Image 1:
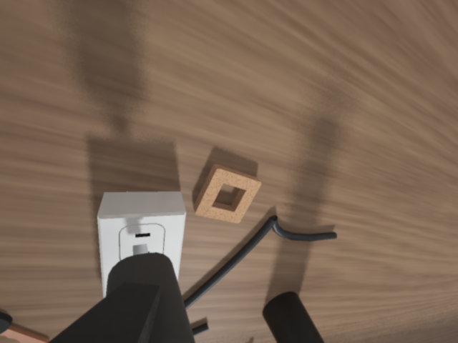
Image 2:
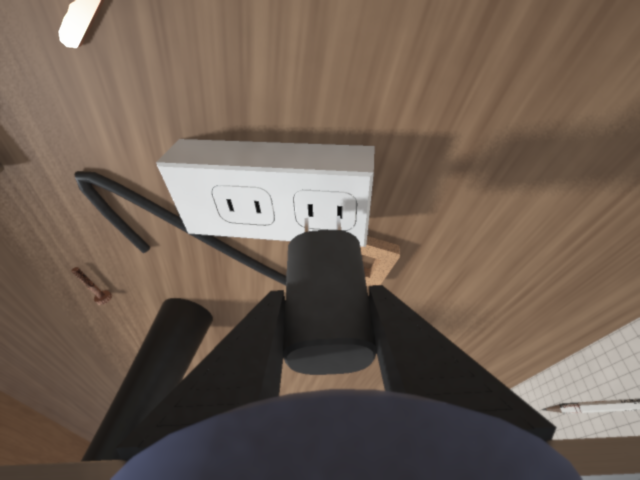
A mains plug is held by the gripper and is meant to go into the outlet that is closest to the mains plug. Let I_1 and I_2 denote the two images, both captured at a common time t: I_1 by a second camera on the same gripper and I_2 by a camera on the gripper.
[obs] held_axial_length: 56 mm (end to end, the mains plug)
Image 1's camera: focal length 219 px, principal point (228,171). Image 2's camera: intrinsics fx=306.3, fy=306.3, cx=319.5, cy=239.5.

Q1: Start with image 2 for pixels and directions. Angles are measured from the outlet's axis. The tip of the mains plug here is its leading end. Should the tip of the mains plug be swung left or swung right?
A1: It should be swung right.
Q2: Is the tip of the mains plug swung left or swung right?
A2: It's swung left.
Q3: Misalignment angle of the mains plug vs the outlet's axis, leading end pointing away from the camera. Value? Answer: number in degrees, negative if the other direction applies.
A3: -2
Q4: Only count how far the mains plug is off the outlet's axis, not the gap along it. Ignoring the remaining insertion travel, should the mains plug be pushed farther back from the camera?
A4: Yes.
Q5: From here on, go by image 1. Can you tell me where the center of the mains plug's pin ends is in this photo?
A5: (139,256)
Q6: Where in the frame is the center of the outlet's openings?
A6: (142,244)
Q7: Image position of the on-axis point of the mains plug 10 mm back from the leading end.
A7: (140,270)
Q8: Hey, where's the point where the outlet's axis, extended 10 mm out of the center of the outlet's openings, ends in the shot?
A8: (142,259)
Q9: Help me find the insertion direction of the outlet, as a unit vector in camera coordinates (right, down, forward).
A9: [-0.32, -0.43, 0.84]
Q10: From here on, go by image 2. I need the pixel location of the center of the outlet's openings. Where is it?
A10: (325,211)
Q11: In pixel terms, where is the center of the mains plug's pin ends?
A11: (322,221)
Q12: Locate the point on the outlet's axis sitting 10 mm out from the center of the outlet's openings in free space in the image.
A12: (321,227)
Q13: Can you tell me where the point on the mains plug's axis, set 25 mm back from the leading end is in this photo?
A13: (325,271)
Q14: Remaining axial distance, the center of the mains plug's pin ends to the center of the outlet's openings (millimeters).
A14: 8 mm
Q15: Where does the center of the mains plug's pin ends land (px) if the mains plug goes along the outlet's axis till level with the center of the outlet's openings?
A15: (325,209)
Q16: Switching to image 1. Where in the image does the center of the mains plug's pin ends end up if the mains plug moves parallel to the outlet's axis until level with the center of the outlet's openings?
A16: (140,244)
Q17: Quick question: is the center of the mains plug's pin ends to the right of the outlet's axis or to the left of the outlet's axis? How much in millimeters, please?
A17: 1 mm left
